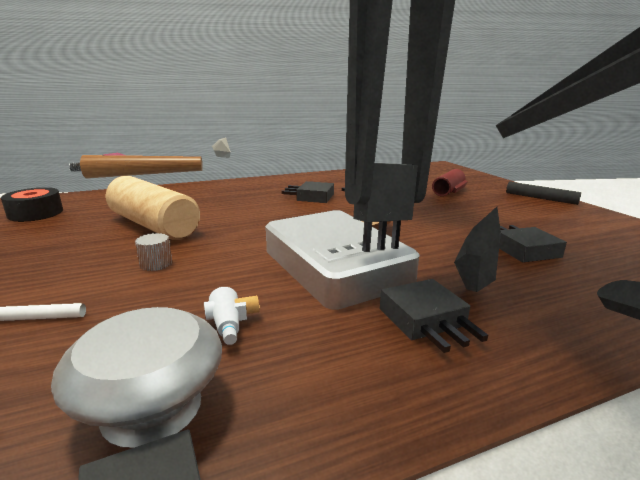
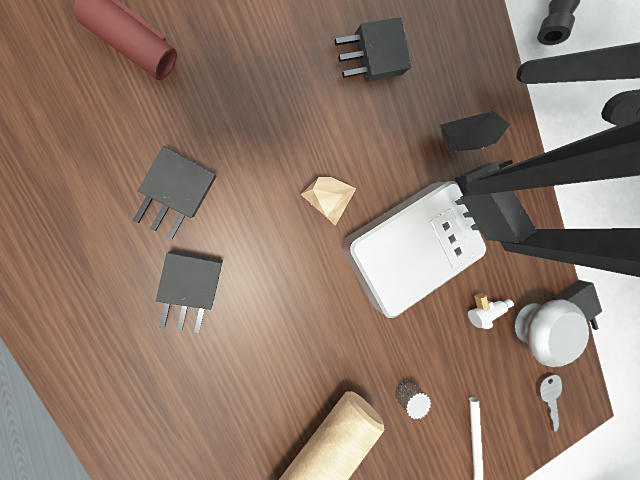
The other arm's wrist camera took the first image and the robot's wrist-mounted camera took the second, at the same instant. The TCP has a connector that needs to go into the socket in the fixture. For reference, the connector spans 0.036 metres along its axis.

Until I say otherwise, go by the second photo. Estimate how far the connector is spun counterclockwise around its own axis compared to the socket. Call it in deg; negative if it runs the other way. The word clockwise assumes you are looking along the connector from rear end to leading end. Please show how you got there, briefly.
Across its leading end, its midline runs from (456, 200) to (474, 229)
Matched to the socket, that would run from (457, 199) to (473, 229)
So it's rolled about 2° counterclockwise
Answer: 2
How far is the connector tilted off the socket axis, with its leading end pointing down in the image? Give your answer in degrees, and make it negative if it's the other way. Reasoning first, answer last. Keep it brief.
Leading end at (465, 214)
30 mm back along its center line: (503, 212)
If it were straight, that would be at (514, 215)
The difference has a component of 1.9 px up in the image
At about 2.3 px/mm, that's 1.9 / 2.3 = 0.8 mm
Its rear end leans asin(0.8 / 30) = 2° that way, so its leading end points down in the image
Answer: 2
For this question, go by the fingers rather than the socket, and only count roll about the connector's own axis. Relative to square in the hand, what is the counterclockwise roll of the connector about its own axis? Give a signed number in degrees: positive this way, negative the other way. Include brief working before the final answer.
Across its leading end, its midline runs from (456, 200) to (474, 229)
Square in the fingers, that would run from (456, 200) to (474, 229)
So it's rolled about 0°
Answer: 0
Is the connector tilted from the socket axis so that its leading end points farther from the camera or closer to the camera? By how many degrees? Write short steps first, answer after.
Leading end at (465, 214)
30 mm back along its center line: (503, 212)
If it were straight, that would be at (514, 215)
The difference has a component of 10.4 px closer to the camera
At about 1.88 px/mm, that's 10.4 / 1.88 = 5.5 mm
Its rear end leans asin(5.5 / 30) = 11° that way, so its leading end points farther from the camera
Answer: 11 degrees farther
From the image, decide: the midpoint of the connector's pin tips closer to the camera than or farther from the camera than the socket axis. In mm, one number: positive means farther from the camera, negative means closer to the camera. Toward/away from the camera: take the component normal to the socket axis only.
5.0
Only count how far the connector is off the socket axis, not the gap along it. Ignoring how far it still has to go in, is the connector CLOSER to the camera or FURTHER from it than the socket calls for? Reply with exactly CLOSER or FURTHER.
FURTHER
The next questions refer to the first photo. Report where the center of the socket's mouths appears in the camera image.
(349, 247)
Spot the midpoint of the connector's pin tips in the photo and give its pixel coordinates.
(380, 249)
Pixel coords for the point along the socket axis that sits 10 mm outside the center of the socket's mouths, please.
(350, 226)
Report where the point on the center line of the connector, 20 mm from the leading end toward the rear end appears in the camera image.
(384, 203)
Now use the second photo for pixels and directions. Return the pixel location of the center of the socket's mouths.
(452, 238)
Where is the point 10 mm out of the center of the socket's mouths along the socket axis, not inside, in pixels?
(466, 240)
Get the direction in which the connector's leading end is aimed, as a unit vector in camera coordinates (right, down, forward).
[-0.05, -0.04, 1.00]
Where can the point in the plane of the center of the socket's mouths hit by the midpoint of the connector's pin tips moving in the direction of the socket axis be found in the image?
(463, 214)
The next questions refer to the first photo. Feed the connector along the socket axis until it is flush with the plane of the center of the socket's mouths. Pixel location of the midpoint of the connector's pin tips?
(380, 253)
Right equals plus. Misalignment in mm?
13.6 mm
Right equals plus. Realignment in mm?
-13.6 mm
